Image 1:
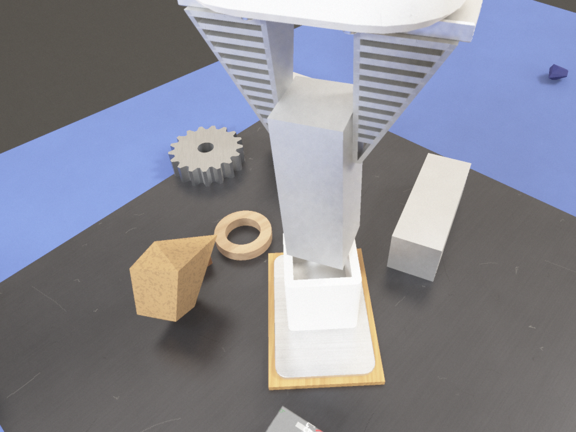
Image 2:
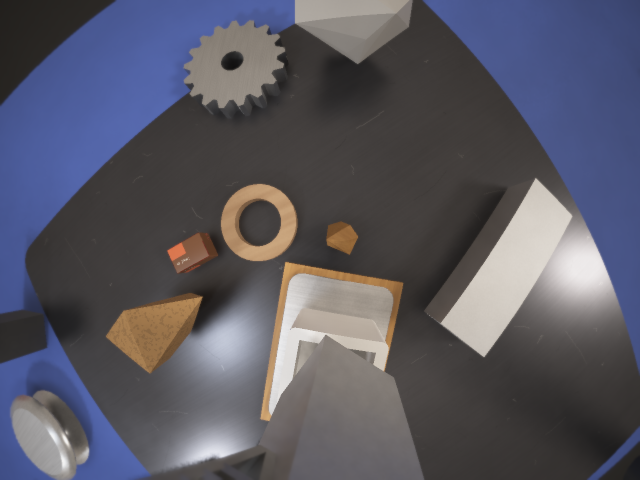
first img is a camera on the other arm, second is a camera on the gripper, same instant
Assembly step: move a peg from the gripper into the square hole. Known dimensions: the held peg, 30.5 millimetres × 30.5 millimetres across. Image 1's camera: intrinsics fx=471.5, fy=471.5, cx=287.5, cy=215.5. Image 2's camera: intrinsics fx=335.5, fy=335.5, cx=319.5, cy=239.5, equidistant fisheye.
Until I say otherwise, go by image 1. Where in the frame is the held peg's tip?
(323, 240)
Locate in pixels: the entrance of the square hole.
(320, 255)
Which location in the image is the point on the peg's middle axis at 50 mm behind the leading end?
(320, 171)
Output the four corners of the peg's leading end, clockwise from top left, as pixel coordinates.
(307, 213), (359, 226), (342, 269), (286, 254)
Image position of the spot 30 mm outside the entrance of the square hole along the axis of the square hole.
(320, 217)
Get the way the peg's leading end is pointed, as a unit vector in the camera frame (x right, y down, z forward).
[0.08, 0.66, 0.75]
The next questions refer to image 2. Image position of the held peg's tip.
(336, 387)
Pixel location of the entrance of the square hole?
(330, 381)
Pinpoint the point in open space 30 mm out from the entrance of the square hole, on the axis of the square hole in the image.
(329, 416)
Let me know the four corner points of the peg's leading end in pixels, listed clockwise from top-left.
(325, 334), (394, 377), (346, 433), (281, 394)
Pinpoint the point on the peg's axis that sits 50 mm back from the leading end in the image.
(328, 472)
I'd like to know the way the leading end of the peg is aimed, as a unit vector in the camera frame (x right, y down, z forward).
[0.09, -0.01, 1.00]
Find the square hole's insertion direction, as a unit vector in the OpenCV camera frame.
[0.04, 0.02, 1.00]
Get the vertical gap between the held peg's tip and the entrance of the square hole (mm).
10 mm
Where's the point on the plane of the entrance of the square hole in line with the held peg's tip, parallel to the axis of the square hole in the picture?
(336, 377)
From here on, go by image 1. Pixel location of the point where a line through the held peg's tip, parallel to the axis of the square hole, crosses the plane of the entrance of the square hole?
(323, 252)
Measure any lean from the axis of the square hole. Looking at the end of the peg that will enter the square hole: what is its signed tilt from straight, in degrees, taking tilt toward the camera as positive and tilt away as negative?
-2°
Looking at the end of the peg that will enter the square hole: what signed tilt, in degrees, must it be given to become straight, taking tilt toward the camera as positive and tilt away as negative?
2°
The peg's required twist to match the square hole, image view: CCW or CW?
CCW
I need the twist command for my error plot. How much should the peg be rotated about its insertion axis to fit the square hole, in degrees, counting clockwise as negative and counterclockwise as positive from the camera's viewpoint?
24°
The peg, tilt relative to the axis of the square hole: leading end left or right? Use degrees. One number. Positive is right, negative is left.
+2
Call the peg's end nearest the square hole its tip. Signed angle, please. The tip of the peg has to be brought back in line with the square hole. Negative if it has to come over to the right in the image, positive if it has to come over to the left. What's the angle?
2°
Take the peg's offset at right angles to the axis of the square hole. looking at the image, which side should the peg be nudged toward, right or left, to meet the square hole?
left
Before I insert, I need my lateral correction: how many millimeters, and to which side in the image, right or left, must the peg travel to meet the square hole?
2 mm, left
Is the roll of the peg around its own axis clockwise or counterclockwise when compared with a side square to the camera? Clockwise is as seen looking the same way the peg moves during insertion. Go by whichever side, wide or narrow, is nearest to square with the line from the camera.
Clockwise
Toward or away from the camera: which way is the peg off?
Away from the camera
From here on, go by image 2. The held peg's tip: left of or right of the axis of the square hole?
Right
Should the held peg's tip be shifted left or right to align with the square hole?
Left
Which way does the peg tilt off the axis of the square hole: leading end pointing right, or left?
Right
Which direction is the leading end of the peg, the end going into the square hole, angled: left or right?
right
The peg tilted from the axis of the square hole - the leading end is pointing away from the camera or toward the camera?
Toward
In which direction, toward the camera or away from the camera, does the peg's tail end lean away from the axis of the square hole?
Away
